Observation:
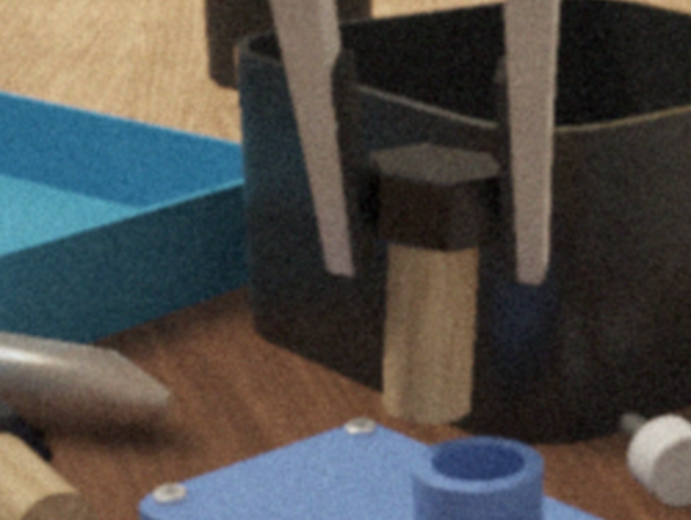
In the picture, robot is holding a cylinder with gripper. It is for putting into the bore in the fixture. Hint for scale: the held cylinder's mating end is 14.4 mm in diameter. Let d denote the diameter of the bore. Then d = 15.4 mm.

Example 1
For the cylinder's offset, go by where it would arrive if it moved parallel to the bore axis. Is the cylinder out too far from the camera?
Yes
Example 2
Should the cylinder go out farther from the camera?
No
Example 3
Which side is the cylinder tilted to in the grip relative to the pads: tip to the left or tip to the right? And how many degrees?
left, 4 degrees
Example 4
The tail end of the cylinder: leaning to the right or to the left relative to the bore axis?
right
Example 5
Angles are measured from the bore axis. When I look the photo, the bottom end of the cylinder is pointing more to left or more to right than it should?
left
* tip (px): (426, 405)
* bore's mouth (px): (478, 462)
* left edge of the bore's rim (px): (430, 463)
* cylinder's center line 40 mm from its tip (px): (437, 178)
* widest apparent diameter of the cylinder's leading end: 86 px
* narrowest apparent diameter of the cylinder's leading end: 33 px
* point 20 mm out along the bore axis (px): (476, 348)
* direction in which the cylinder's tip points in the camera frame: [-0.12, 0.92, 0.38]
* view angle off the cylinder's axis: 67 degrees
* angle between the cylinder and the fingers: 18 degrees
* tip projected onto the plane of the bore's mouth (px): (427, 432)
